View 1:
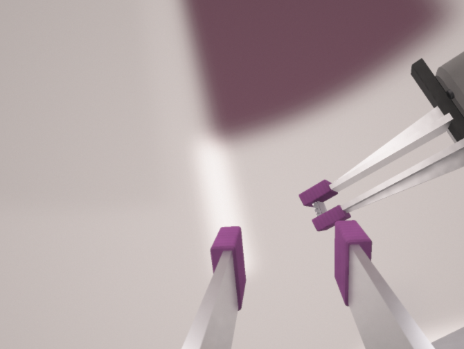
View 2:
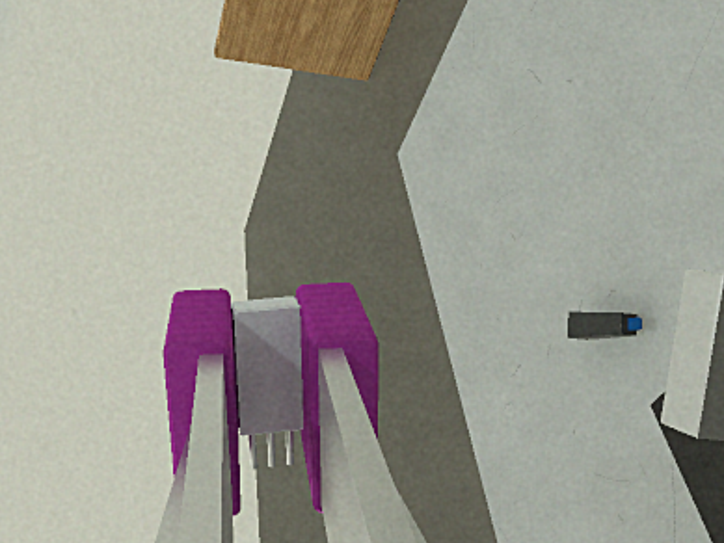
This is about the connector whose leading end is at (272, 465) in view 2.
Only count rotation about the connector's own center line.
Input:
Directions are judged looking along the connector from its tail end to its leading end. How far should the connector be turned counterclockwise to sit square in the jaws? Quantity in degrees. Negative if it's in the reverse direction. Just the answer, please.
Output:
-6
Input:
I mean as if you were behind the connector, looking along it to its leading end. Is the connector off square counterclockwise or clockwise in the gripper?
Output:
Counterclockwise
